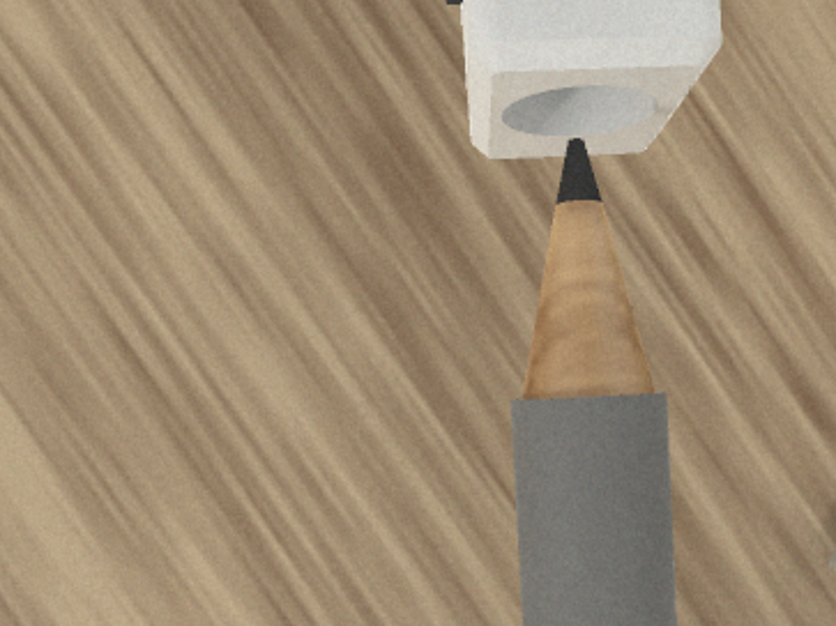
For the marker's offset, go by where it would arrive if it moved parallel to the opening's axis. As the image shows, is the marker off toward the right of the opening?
No

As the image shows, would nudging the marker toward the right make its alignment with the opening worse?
No

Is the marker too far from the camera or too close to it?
Too close to the camera, by 7 mm.
